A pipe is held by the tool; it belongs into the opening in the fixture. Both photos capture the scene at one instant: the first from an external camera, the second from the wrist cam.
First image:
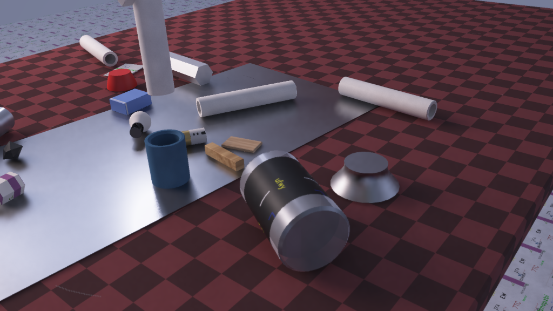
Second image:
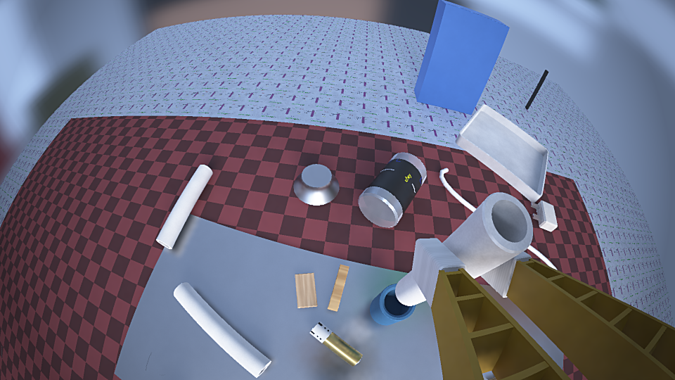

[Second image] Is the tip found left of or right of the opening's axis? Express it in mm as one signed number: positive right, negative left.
-3.8
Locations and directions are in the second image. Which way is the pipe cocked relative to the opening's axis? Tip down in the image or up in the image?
up
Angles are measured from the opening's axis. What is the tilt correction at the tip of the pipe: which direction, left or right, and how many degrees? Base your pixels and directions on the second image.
Left, 3°
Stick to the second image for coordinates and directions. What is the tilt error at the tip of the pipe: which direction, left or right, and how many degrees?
Right, 3°
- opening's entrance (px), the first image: [164, 137]
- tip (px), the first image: [161, 91]
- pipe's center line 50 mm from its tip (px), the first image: [151, 26]
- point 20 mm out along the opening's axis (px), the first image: [161, 115]
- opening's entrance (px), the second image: [398, 301]
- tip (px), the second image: [409, 290]
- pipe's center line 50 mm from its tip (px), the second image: [438, 273]
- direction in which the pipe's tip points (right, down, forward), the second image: [-0.01, 0.55, 0.84]
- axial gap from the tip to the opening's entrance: 38.8 mm
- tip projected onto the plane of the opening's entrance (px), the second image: [393, 301]
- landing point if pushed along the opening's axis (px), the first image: [168, 136]
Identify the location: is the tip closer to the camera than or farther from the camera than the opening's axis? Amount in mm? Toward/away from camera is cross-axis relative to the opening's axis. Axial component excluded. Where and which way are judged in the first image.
farther, 2.5 mm
